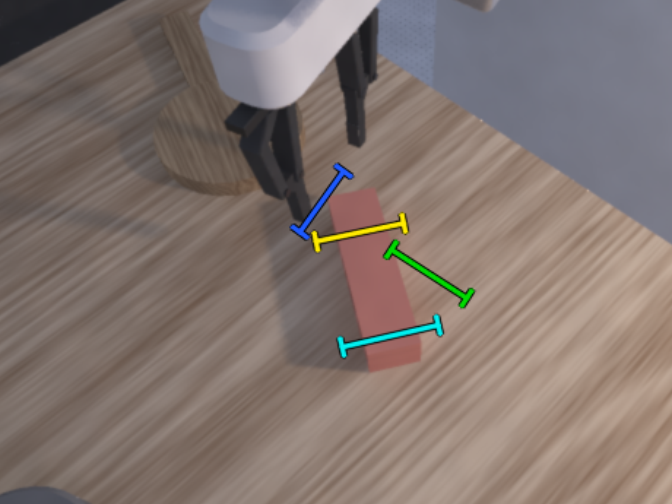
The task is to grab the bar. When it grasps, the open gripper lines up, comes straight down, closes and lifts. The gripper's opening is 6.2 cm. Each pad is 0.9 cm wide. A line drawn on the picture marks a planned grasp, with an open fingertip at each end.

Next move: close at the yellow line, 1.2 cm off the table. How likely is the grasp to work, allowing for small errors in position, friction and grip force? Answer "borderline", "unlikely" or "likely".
likely
